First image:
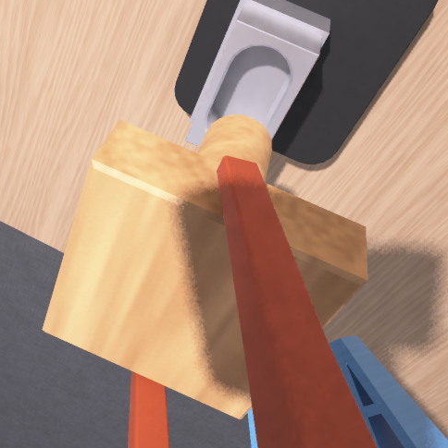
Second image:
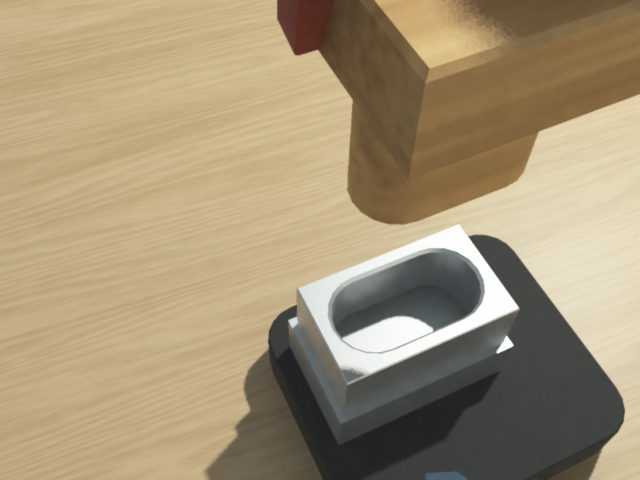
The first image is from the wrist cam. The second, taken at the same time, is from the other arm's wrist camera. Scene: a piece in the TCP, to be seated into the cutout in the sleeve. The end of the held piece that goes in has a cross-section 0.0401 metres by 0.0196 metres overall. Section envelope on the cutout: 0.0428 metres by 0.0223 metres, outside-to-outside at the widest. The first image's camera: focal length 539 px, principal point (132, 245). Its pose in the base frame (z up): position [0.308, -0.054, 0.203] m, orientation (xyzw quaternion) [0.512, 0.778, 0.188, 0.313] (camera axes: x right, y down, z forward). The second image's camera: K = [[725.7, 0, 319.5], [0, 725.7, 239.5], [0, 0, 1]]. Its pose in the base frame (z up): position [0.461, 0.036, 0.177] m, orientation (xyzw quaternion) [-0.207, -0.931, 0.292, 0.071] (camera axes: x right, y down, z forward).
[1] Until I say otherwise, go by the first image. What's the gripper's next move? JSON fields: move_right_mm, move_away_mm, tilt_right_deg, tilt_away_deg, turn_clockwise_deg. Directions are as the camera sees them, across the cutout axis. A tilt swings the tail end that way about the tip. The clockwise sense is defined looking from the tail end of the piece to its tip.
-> {"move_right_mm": -0.3, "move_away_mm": 0.5, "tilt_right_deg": 0, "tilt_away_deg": 0, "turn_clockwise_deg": 0}
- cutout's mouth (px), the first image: (246, 102)
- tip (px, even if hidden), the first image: (223, 171)
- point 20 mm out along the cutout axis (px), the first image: (237, 126)
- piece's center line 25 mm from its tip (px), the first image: (208, 218)
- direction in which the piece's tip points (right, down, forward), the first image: [0.29, -0.61, 0.73]
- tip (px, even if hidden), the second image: (437, 173)
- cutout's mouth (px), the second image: (407, 297)
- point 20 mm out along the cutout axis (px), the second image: (416, 256)
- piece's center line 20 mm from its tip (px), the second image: (452, 104)
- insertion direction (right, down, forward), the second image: [-0.01, 0.57, 0.82]
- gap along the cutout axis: 51 mm
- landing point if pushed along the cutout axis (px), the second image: (409, 298)
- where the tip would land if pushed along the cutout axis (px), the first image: (247, 101)
